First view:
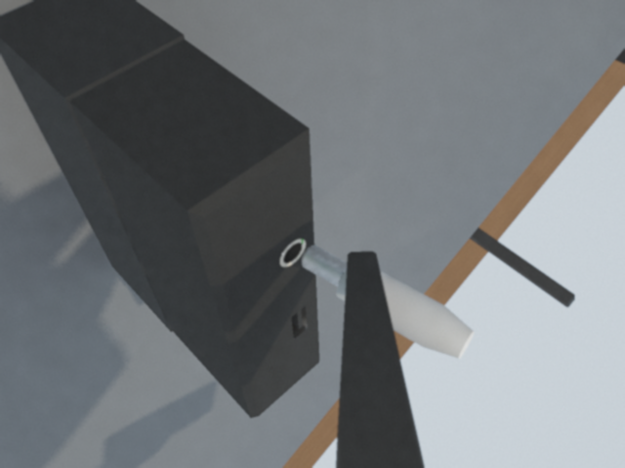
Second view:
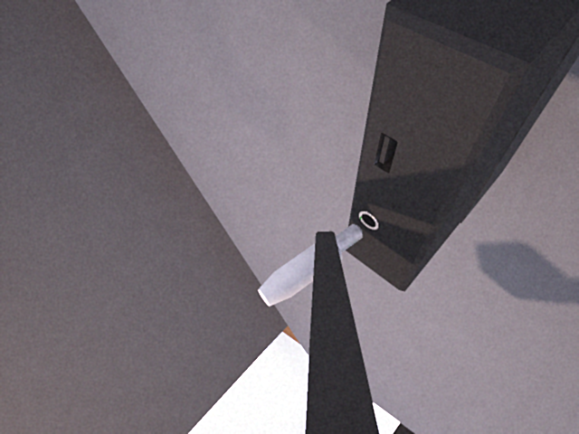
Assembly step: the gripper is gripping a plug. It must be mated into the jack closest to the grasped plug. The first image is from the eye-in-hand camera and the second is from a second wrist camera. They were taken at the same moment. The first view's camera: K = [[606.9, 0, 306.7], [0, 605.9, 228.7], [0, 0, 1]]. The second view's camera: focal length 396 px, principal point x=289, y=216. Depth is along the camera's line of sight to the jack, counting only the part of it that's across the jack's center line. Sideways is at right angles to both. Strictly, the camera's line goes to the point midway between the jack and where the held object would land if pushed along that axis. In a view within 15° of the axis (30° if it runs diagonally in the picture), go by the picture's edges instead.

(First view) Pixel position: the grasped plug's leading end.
x=306, y=254
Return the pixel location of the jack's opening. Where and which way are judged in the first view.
x=292, y=252
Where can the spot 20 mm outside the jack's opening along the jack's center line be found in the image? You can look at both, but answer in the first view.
x=357, y=309
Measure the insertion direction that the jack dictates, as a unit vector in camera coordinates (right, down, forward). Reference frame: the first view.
[-0.68, -0.57, 0.46]
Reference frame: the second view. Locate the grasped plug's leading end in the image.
x=358, y=229
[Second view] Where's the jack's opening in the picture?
x=368, y=220
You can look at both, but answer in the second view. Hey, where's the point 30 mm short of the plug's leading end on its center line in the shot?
x=285, y=282
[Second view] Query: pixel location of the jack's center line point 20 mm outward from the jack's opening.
x=329, y=261
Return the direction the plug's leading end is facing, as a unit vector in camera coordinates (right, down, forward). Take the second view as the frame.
[0.80, -0.53, 0.28]
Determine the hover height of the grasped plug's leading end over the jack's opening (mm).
3.8 mm
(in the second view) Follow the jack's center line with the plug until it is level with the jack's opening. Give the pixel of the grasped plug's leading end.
x=365, y=222
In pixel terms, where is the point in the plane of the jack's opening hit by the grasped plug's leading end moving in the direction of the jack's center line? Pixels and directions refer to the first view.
x=295, y=244
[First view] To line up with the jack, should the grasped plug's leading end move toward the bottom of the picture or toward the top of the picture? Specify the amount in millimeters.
down, 1.8 mm
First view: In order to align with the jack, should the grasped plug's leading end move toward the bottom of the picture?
yes
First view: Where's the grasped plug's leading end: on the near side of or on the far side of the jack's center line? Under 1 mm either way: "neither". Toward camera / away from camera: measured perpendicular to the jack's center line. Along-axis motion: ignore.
near side
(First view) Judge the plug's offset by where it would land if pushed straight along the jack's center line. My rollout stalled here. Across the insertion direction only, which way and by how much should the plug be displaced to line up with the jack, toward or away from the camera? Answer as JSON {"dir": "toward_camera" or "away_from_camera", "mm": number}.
{"dir": "away_from_camera", "mm": 1.7}
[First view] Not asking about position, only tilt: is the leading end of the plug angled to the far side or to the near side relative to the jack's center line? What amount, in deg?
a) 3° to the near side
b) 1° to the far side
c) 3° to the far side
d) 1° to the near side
a
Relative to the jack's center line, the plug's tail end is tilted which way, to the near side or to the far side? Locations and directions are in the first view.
far side
